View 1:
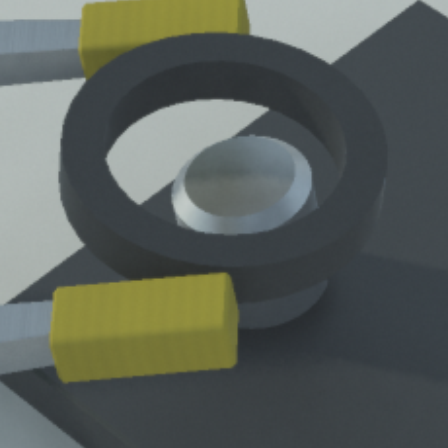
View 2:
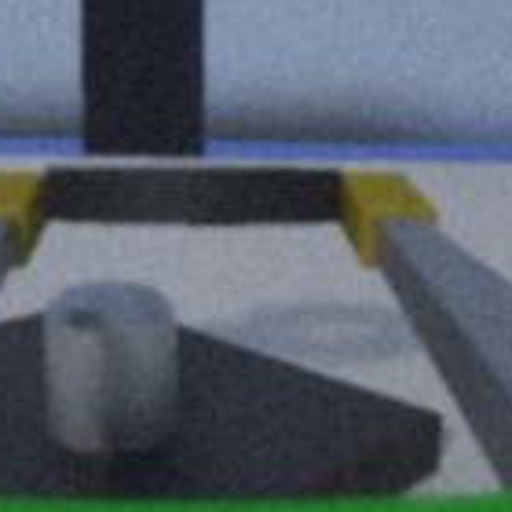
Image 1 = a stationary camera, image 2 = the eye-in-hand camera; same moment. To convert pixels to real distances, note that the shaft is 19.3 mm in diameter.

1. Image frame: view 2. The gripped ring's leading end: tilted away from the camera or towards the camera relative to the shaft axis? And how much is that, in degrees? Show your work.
If it were straight, the gripped ring would be seen about 76° from end-on
It's seen about 88° from end-on
Its top leans 88 - 76 = 12° away from the camera, so its leading end points towards the camera
Answer: Towards, 12 degrees
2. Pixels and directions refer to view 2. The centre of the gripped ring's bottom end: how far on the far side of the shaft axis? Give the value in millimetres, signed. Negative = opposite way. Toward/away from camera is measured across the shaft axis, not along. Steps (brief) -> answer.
View 2: leading end at (193, 220), shaft at (108, 296)
View 1: leading end at (222, 184), shaft at (239, 176)
Let g be the gap along the axis, d the offset away from view 2's camera, and s the offset to the right in view 2
s ≈ 12.3 mm
In view 2 it looks 10.5 mm out along the axis: 0.95 g + 0.31 d - 0.01 s = 10.5
In view 1 it looks -2.5 mm across the axis (right is positive): 0.99 d - 0.15 s = -2.5
Solving: g = 11.4 mm, d = -0.7 mm
Answer: -0.7
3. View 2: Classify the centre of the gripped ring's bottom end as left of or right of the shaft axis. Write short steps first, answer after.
Leading end at (193, 220), shaft at (108, 296)
Gap along the axis ≈ 11.5 mm
Pushed straight on, it lands at (193, 296)
Its miss has a component of 84.2 px right
Scale that way ≈ 6.86 px/mm
Offset = 84.2 / 6.86 = 12.3 mm
Answer: Right
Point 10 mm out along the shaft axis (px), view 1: (228, 125)
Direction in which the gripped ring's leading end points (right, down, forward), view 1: [-0.19, 0.72, 0.67]
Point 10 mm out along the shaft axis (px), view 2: (107, 230)
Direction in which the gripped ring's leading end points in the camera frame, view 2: [-0.01, 1.00, -0.07]
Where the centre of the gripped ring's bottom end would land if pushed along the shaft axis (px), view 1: (235, 242)
